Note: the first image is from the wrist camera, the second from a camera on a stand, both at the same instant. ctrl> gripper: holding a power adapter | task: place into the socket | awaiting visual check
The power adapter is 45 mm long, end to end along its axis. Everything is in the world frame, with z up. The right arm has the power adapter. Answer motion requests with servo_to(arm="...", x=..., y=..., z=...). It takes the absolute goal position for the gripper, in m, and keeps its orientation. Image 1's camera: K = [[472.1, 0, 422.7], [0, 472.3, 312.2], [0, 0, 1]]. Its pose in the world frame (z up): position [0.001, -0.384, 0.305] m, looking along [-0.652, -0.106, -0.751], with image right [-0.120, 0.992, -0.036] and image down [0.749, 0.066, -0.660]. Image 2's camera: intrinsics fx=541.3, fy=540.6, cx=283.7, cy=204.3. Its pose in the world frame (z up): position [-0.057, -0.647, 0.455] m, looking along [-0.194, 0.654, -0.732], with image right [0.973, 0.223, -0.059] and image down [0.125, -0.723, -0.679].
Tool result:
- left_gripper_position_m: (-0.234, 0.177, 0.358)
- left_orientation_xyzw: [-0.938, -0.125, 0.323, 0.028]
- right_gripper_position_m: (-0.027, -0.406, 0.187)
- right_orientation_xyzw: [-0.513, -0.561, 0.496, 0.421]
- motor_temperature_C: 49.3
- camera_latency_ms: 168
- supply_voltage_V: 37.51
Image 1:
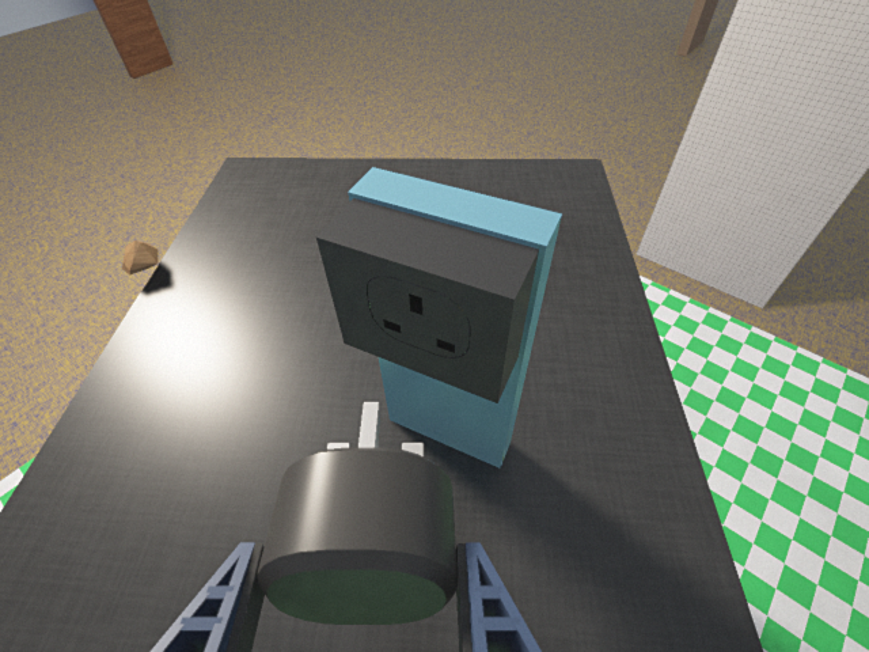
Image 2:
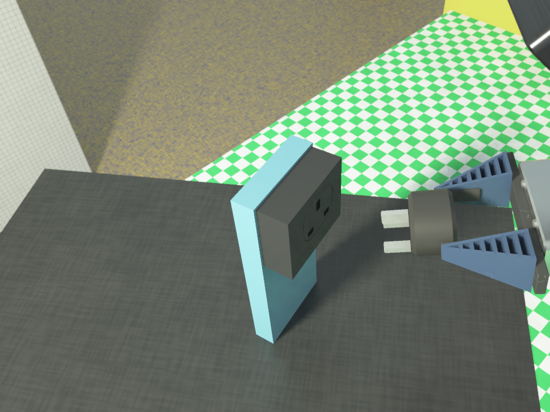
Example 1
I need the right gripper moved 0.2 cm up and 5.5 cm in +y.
servo_to(arm="right", x=-0.027, y=-0.351, z=0.189)
